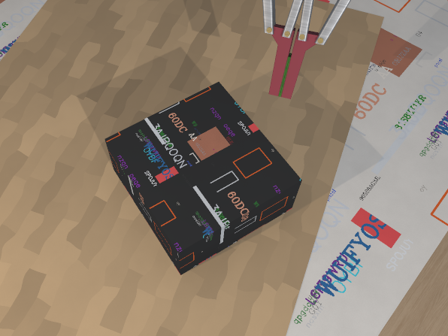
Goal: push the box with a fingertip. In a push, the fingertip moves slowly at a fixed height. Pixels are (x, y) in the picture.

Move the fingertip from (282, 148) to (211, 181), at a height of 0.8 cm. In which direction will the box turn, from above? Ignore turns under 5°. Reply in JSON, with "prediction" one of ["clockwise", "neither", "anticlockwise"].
{"prediction": "neither"}

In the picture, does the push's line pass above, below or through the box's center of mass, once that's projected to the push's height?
Through it

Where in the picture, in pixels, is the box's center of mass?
(200, 174)

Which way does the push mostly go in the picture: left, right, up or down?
left
